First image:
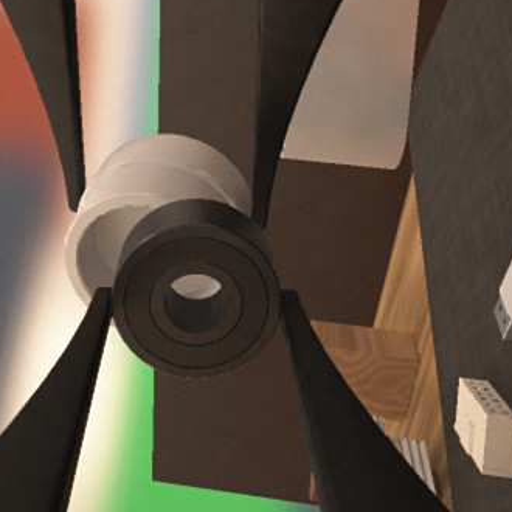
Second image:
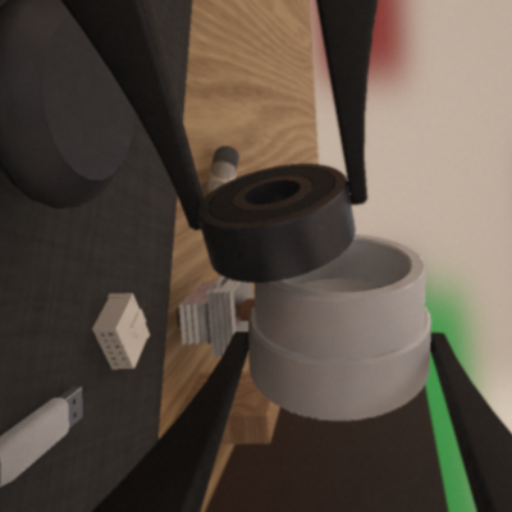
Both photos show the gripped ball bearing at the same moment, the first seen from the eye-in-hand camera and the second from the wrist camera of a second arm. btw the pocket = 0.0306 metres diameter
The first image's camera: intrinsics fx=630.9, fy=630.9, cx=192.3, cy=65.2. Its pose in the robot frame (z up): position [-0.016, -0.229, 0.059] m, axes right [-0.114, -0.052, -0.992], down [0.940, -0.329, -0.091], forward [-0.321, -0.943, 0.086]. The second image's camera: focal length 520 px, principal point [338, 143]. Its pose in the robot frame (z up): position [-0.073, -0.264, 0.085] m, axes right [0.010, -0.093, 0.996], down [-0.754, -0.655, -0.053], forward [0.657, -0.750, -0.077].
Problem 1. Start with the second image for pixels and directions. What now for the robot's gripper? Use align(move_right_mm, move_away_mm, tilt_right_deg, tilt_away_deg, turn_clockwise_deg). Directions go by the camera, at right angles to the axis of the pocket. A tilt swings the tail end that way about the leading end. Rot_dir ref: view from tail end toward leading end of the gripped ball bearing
align(11.9, 6.1, 10, 9, 0)
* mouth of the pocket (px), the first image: [148, 270]
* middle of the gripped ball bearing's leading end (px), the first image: [196, 271]
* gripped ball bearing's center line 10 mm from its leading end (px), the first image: [196, 301]
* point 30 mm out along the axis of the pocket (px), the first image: [102, 388]
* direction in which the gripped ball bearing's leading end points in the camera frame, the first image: [0.01, -0.19, 0.98]
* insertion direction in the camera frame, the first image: [0.18, -0.34, 0.92]
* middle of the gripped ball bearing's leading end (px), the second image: [283, 240]
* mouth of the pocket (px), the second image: [339, 260]
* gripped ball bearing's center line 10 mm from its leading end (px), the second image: [273, 195]
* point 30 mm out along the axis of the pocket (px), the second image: [340, 124]
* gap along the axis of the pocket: 7.1 mm
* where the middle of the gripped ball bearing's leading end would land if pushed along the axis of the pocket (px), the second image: [283, 273]
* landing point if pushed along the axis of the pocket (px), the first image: [202, 249]

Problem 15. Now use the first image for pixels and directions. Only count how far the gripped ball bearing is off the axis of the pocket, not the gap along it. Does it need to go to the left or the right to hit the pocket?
left

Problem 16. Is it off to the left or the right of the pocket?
right
